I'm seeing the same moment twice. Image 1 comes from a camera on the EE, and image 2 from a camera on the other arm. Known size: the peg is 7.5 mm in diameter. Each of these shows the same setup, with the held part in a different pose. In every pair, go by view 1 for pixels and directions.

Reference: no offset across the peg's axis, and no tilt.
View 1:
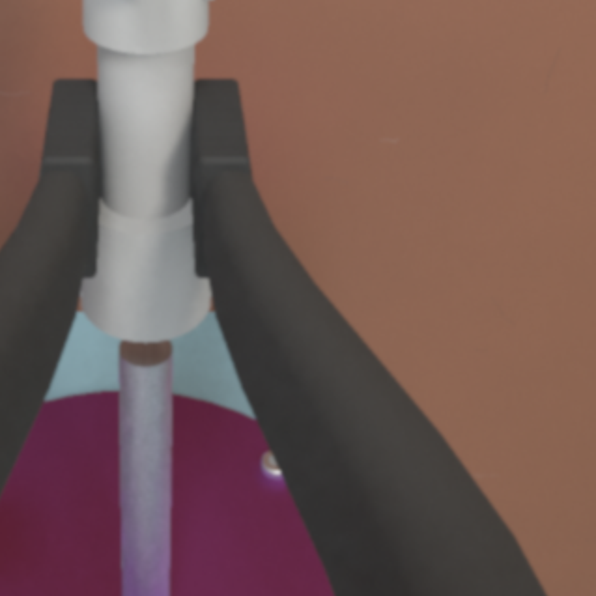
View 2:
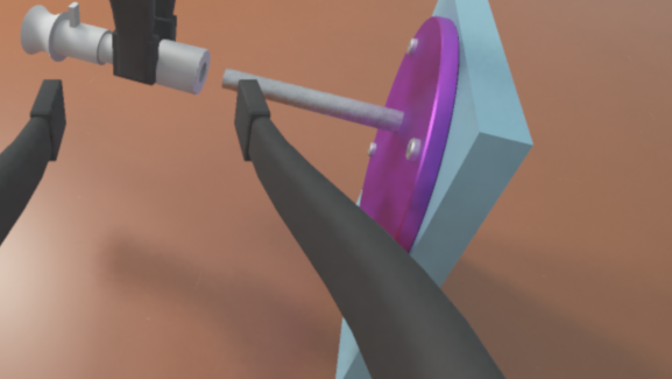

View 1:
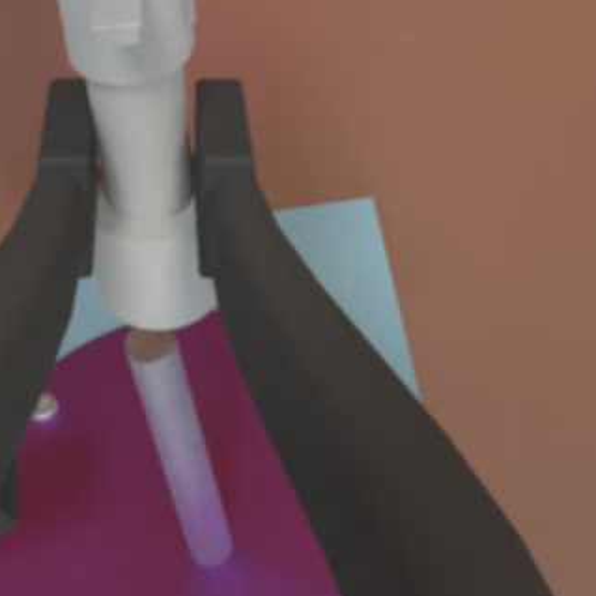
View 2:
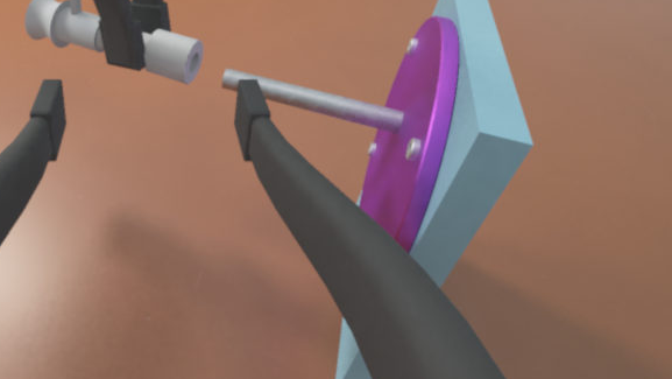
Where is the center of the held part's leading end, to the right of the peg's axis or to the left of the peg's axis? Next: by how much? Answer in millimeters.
4.1 mm right
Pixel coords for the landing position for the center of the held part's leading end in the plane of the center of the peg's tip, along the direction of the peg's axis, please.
(178, 340)
